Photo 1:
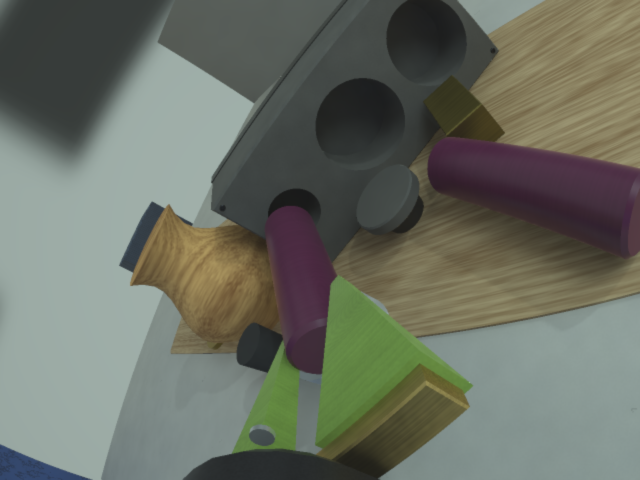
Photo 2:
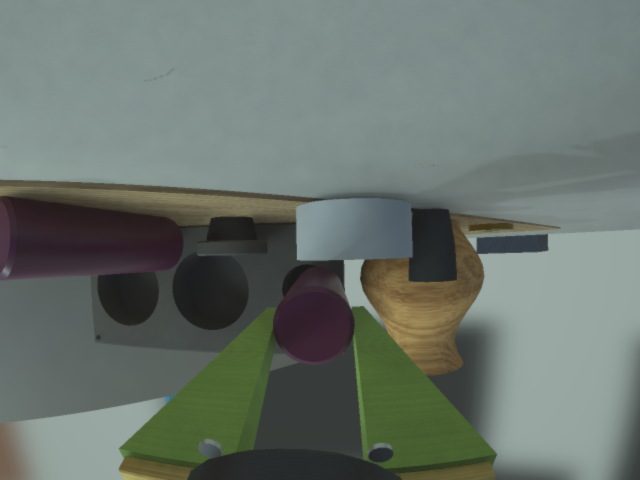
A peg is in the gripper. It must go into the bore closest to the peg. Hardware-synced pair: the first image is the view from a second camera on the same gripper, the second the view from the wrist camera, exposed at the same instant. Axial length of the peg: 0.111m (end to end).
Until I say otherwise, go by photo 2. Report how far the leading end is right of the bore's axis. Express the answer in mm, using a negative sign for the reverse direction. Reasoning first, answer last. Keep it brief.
Leading end at [318, 289], bore at [307, 289]
Gap along the axis ≈ 5.4 mm
Pushed straight in, it lands at [319, 288]
Its miss has a component of 11.9 px right
Scale that way ≈ 1.44 px/mm
Offset = 11.9 / 1.44 = 8.3 mm
Final answer: +8.3
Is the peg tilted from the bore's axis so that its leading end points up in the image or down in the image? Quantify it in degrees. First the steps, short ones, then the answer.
Leading end at [318, 289]
50 mm back along its center line: [317, 301]
If it were straight, that would be at [315, 298]
The difference has a component of 2.9 px down in the image
At about 1.81 px/mm, that's 2.9 / 1.81 = 1.6 mm
Its tail end leans asin(1.6 / 50) = 2° that way, so its leading end points up in the image
Final answer: Up, 2°
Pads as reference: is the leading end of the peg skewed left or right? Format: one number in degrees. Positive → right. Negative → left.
-1
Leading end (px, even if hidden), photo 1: [289, 227]
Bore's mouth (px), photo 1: [294, 213]
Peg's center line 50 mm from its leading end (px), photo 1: [301, 269]
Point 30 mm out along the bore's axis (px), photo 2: [303, 294]
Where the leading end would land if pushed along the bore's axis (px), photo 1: [287, 223]
